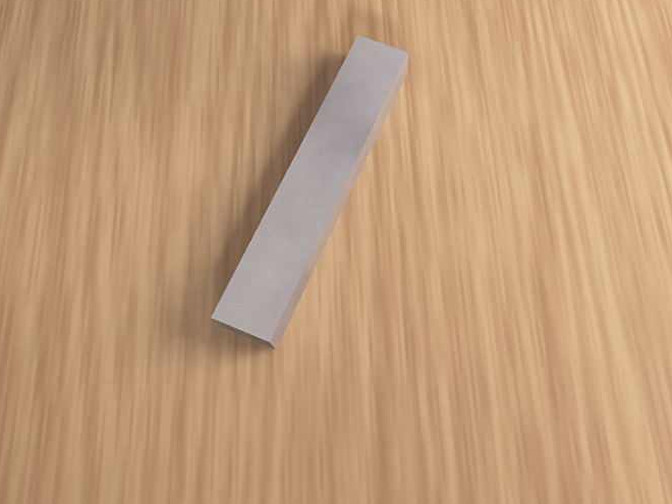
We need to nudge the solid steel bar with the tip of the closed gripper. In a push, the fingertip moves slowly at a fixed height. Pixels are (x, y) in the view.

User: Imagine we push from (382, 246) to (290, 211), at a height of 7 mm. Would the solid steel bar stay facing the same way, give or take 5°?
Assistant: No.
